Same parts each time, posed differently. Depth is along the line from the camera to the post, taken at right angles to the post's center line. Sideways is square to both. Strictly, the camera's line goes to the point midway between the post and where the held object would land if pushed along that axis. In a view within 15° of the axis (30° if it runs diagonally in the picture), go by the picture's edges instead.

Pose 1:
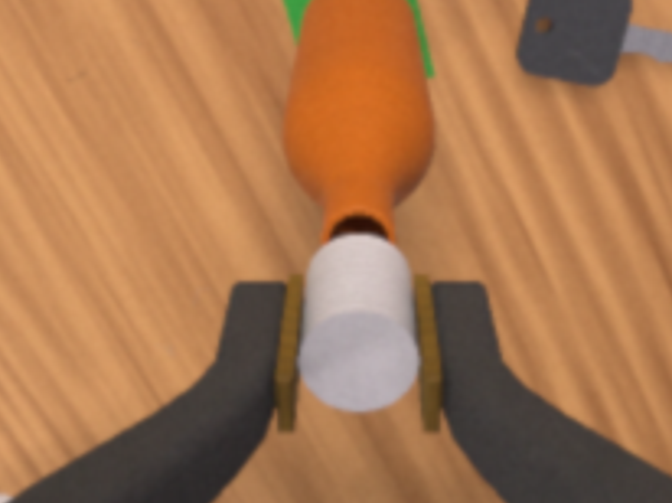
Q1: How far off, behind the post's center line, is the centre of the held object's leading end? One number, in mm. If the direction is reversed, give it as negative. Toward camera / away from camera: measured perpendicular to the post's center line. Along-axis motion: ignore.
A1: 0.0

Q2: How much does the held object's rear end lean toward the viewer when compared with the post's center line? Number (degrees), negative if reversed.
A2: 0

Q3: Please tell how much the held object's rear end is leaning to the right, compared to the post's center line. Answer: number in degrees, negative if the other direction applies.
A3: 0
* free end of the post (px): (358,241)
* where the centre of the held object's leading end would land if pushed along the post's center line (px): (358,241)
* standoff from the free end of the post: 11.2 mm

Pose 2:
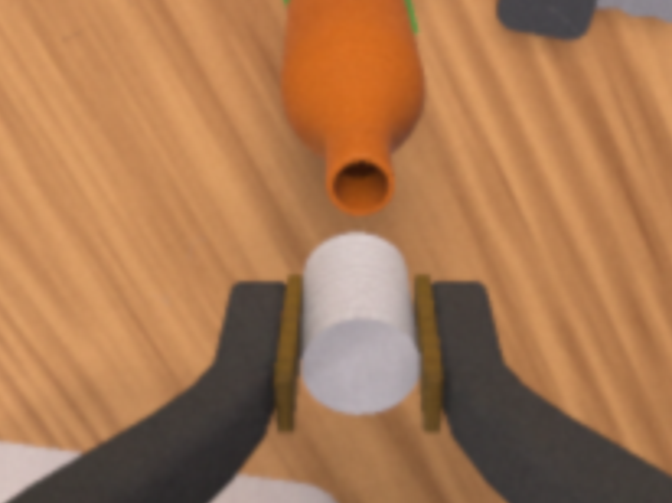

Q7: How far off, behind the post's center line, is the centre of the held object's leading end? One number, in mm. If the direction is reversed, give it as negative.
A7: 0.8

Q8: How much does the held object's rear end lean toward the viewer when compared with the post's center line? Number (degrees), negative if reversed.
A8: -1
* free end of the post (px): (361,186)
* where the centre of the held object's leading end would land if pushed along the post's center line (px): (350,191)
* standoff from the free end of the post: 25.3 mm

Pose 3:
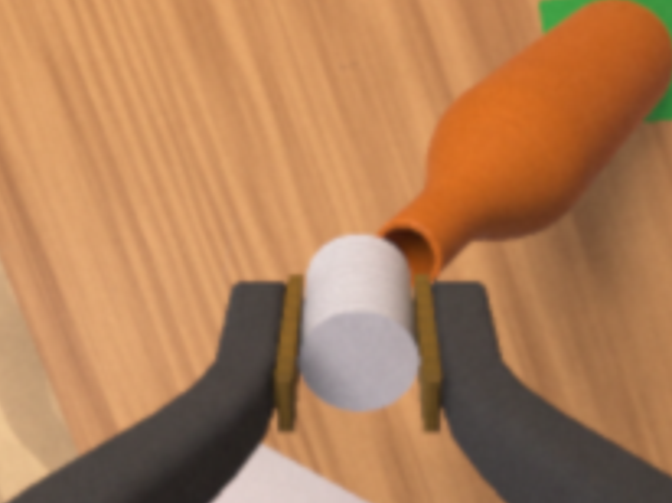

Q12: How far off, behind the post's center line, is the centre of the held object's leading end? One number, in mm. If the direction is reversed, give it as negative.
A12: 0.4

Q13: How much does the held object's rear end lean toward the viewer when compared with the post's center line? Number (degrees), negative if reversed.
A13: 18

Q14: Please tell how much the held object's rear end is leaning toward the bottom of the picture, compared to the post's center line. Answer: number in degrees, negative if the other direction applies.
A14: 21
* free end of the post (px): (406,254)
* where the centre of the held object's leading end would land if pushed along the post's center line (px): (395,246)
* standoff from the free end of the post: 11.2 mm
